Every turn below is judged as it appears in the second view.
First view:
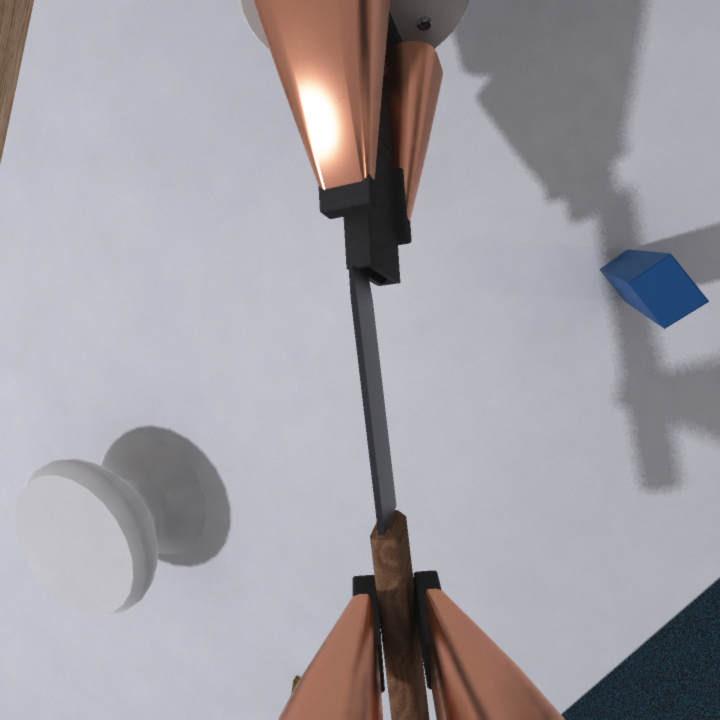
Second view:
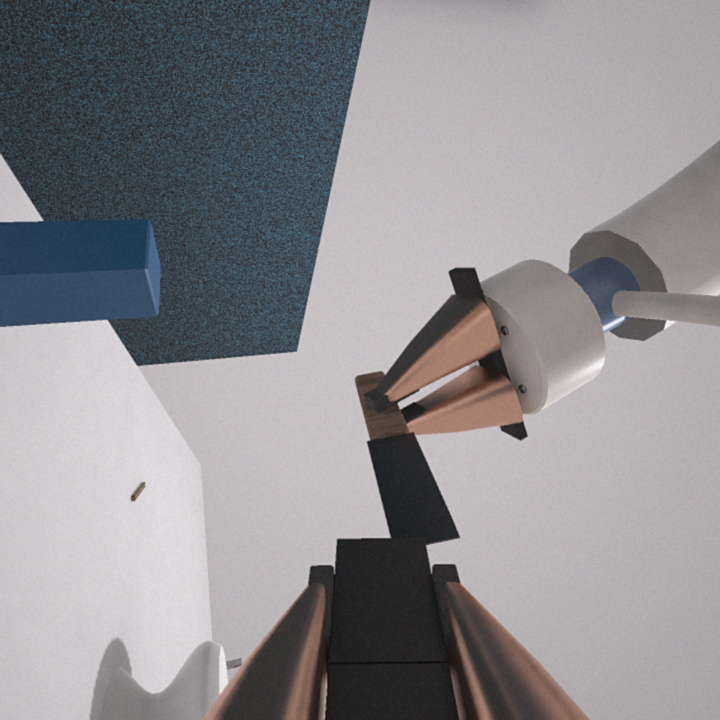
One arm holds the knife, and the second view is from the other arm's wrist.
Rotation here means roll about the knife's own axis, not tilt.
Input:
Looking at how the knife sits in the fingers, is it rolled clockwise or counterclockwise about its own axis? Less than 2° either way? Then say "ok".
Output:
Clockwise
